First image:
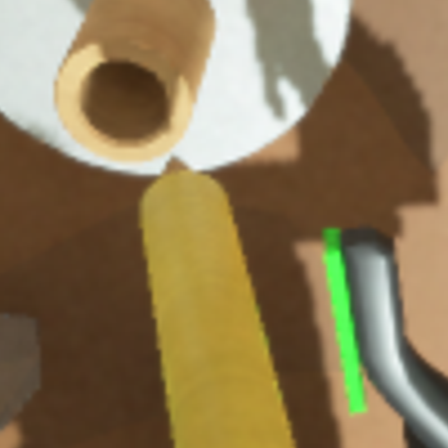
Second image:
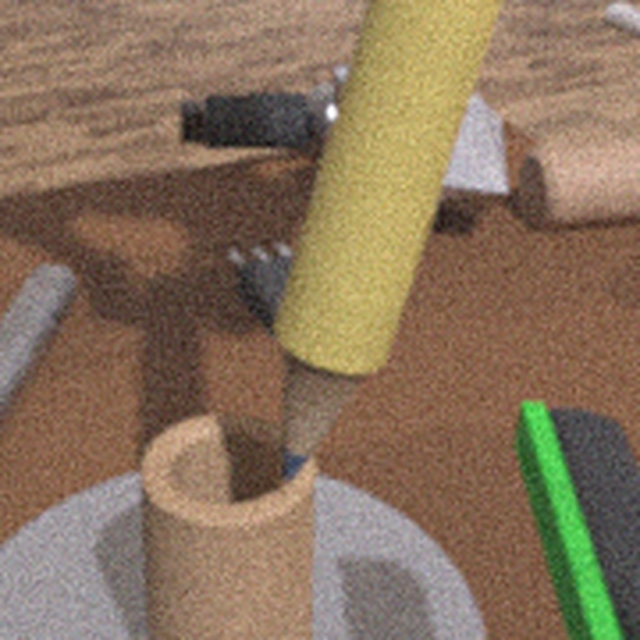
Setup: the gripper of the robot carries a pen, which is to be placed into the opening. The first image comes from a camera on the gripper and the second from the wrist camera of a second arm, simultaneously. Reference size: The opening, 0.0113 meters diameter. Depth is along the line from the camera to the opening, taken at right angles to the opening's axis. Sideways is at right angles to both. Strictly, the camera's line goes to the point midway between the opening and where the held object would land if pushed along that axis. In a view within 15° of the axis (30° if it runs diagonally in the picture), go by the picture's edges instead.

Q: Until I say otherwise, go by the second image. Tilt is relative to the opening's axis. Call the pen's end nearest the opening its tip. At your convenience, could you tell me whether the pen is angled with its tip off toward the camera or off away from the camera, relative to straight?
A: Toward
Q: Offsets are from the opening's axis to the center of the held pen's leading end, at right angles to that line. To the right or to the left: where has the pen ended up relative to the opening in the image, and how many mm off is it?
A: To the right, 5.9 mm
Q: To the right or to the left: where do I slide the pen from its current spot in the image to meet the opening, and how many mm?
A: To the left, 5.9 mm
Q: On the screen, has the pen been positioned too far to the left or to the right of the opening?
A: It has been positioned too far to the right.
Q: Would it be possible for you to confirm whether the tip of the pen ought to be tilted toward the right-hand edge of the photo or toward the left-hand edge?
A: It ought to be tilted toward the right-hand edge.
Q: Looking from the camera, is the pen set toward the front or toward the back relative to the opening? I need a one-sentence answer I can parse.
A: It is set toward the front.
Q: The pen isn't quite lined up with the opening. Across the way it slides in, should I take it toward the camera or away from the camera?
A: away
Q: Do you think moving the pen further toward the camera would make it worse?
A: Yes
